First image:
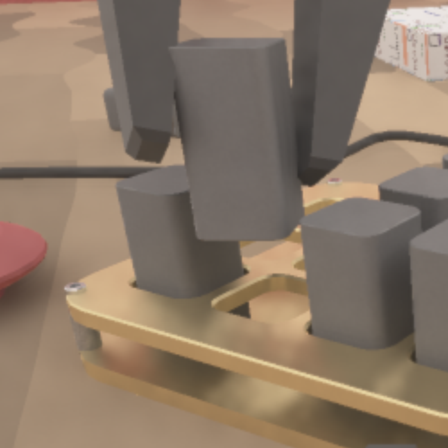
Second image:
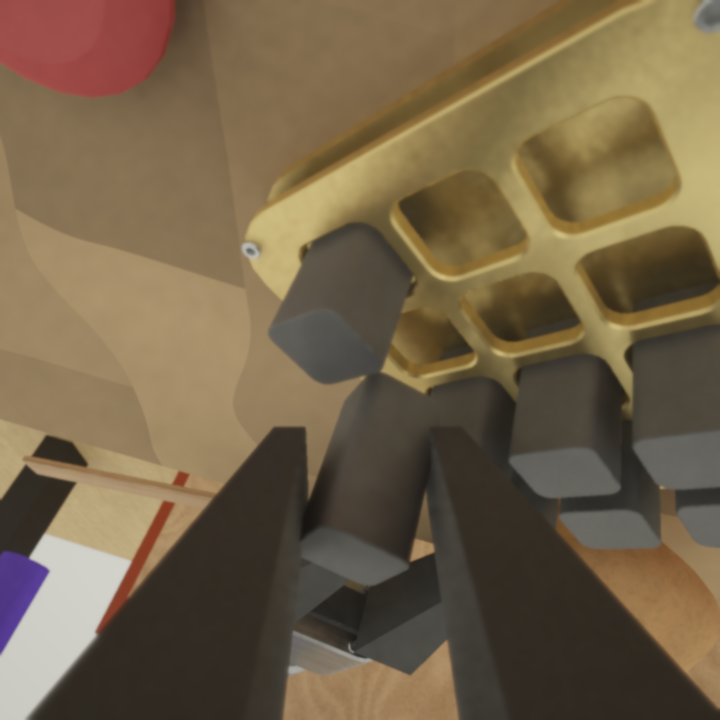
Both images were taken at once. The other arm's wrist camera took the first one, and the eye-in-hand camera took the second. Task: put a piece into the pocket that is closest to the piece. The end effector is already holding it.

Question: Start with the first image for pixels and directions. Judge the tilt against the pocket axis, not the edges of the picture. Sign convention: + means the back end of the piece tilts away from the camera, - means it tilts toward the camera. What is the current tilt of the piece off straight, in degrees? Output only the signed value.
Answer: +3
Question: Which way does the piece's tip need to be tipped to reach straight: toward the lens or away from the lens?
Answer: Away from the lens, by 3°.
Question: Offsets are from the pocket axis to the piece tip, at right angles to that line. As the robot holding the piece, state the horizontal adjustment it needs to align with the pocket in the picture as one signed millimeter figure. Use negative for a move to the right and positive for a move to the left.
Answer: -2 mm
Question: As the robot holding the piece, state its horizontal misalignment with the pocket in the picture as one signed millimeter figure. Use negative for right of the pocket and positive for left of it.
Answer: +2 mm
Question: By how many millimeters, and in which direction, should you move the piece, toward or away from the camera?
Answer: 2 mm away from the camera
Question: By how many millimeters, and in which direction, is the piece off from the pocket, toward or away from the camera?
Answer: 2 mm toward the camera
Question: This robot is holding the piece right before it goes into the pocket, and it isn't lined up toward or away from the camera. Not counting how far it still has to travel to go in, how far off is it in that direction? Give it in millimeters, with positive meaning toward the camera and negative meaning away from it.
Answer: +2 mm
